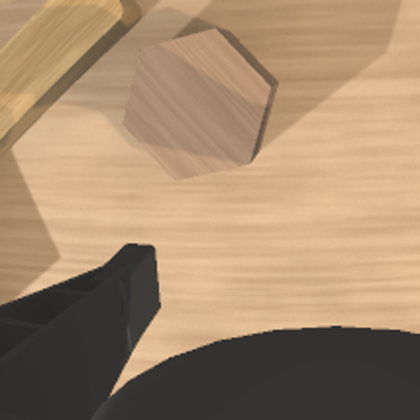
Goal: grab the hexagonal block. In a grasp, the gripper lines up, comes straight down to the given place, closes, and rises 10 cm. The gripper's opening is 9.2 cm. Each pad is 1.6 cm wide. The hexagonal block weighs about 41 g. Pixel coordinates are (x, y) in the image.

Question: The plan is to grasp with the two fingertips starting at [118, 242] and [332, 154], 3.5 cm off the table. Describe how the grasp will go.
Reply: The fingers miss it, and close on air.
